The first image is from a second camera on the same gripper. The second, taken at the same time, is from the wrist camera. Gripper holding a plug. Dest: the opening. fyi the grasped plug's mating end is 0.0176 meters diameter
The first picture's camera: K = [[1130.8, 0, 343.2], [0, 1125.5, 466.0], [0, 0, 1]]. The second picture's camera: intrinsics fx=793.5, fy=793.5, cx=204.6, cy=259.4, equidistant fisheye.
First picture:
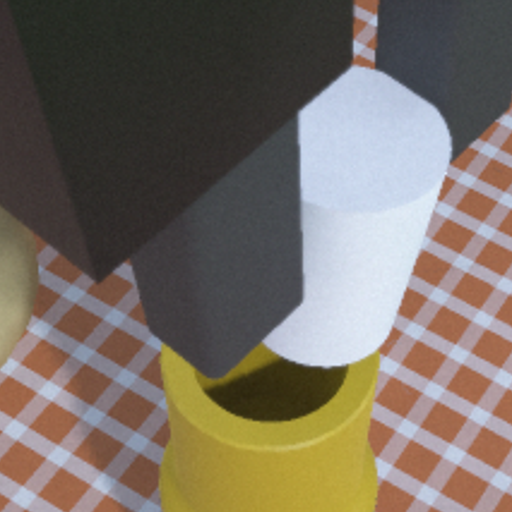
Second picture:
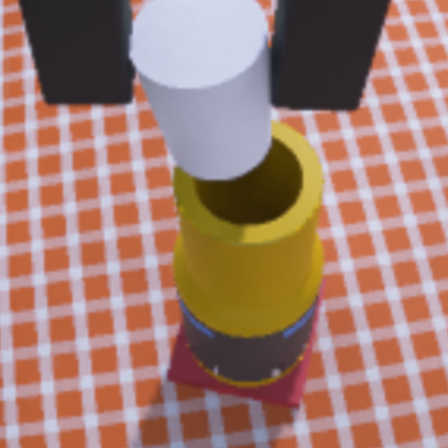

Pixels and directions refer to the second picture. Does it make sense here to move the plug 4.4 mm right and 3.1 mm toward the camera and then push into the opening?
Not yet. Swing the plug's top 5° right, pivoting on its bottom. Then make that move, and slide it straight in.

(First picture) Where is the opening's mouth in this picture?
(270, 353)

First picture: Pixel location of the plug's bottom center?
(319, 305)

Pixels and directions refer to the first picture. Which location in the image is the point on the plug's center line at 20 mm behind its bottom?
(342, 169)

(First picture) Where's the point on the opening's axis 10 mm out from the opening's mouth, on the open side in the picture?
(271, 301)

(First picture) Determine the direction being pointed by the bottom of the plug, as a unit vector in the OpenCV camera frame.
[-0.13, 0.51, 0.85]

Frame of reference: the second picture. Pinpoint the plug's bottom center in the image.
(219, 135)

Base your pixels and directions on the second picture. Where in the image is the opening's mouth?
(248, 177)

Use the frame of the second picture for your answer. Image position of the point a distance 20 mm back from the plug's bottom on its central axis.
(201, 52)

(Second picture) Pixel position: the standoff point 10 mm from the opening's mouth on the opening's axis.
(248, 143)

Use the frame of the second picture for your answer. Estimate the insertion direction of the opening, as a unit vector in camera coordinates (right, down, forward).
[0.05, 0.42, 0.90]

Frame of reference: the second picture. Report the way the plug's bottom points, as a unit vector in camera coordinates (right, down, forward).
[0.14, 0.43, 0.89]

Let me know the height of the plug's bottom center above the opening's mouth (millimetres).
7.7 mm

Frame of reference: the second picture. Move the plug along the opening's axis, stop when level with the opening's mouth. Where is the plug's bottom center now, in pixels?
(221, 162)

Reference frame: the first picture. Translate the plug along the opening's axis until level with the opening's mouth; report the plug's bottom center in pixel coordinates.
(316, 344)

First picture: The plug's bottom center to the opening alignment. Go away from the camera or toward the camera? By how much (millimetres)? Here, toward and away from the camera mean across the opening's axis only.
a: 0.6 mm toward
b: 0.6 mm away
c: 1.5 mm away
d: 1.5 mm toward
d

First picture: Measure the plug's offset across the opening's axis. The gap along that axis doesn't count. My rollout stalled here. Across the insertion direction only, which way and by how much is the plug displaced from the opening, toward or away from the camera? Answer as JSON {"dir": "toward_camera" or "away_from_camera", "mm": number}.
{"dir": "away_from_camera", "mm": 1.5}
